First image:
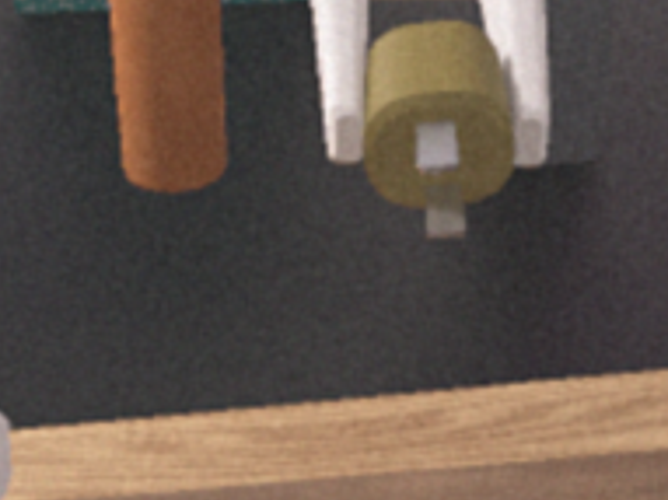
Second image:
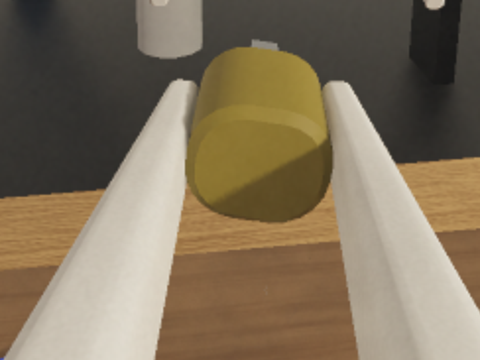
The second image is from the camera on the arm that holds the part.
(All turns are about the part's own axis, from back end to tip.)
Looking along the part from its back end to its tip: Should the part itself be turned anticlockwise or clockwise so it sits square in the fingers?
Anticlockwise
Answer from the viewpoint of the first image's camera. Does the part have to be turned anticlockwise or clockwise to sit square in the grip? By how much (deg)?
Clockwise, 9°
